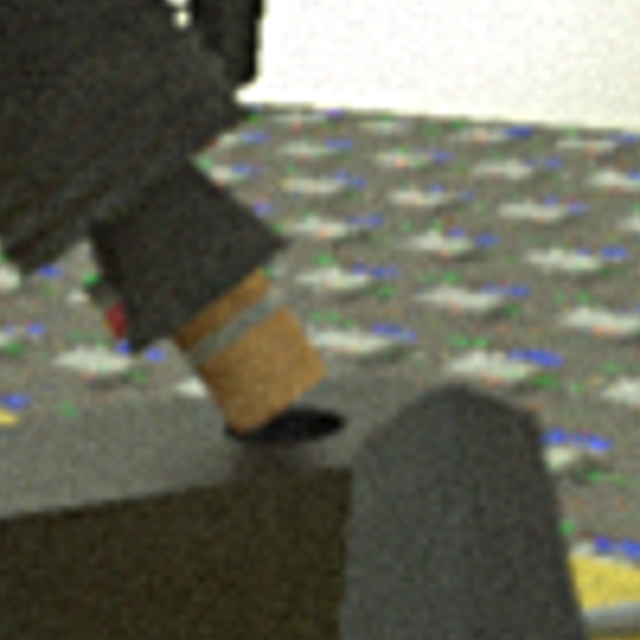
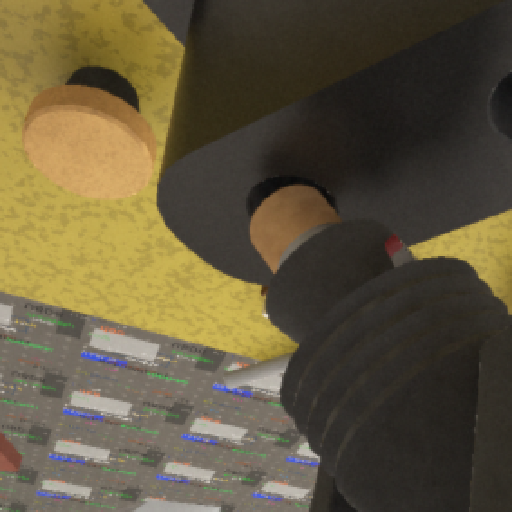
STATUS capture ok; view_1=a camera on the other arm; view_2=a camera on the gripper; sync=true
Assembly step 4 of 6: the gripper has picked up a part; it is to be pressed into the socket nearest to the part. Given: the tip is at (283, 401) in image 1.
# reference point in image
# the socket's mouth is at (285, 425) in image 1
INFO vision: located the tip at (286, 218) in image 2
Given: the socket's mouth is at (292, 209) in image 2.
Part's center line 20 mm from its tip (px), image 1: (166, 238)
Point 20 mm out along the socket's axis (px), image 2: (282, 327)
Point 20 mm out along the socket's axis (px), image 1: (271, 231)
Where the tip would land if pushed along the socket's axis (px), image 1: (285, 430)
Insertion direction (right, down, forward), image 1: [0.08, 0.91, 0.40]
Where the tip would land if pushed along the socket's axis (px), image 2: (287, 201)
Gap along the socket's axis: 3.1 mm
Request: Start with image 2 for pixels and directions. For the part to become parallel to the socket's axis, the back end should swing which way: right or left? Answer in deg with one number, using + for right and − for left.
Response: -33
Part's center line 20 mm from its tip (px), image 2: (364, 320)
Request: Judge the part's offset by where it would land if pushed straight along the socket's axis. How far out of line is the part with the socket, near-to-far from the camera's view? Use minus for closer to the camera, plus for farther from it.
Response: -1.5 mm
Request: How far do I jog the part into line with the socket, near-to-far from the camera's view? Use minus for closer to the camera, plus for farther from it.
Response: +1.5 mm
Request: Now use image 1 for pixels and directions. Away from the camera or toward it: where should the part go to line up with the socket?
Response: Away from it
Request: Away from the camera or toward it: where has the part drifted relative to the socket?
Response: Toward it
